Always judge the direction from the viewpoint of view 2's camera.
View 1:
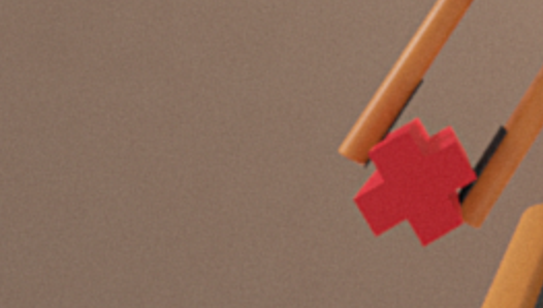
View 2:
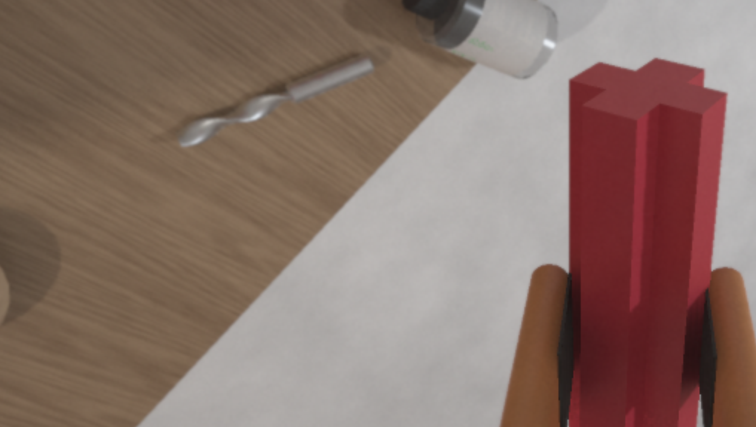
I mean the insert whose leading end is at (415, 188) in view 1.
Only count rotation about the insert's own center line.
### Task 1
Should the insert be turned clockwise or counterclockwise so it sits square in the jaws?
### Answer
counterclockwise

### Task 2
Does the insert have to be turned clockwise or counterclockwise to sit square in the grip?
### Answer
counterclockwise
